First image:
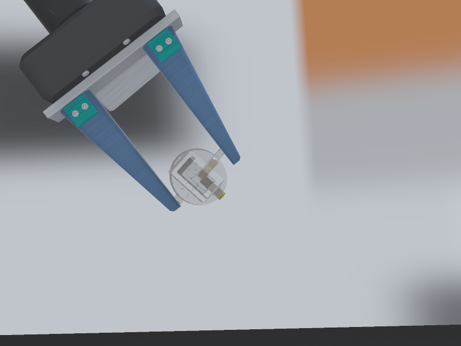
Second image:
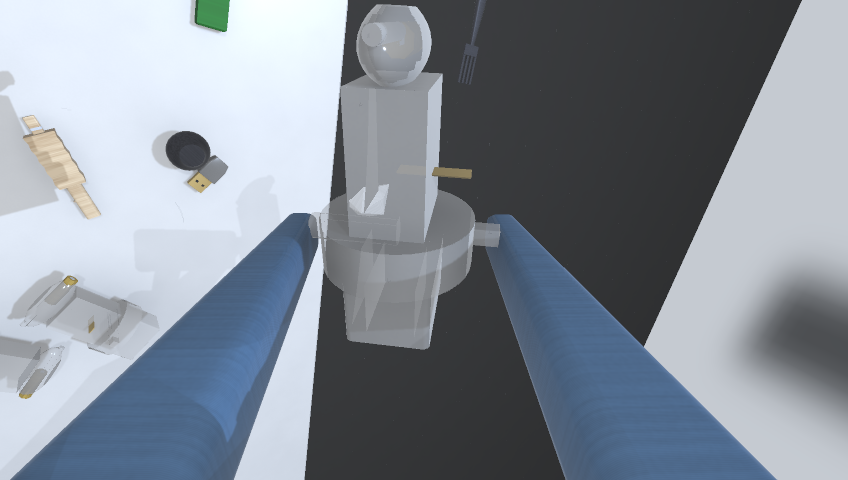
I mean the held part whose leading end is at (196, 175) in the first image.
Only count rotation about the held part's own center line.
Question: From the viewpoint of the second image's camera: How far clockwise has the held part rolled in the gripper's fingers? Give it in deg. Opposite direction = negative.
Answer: 10
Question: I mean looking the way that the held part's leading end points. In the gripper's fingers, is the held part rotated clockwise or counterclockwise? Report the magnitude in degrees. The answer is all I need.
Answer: 10° clockwise
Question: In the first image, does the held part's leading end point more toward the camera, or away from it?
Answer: toward
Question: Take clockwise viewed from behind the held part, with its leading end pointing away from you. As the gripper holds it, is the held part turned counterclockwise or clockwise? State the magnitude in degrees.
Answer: 10° clockwise
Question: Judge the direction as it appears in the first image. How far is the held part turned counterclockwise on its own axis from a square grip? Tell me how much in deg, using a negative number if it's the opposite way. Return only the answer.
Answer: 10
